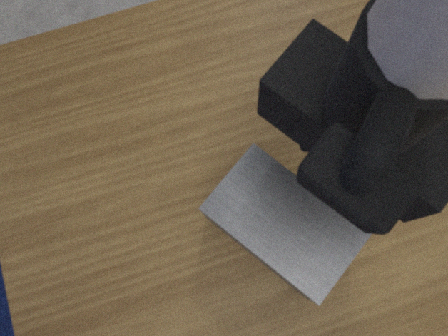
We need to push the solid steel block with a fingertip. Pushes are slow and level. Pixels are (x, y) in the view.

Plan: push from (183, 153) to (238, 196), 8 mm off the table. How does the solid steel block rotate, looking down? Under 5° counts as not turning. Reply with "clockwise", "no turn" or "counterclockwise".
no turn
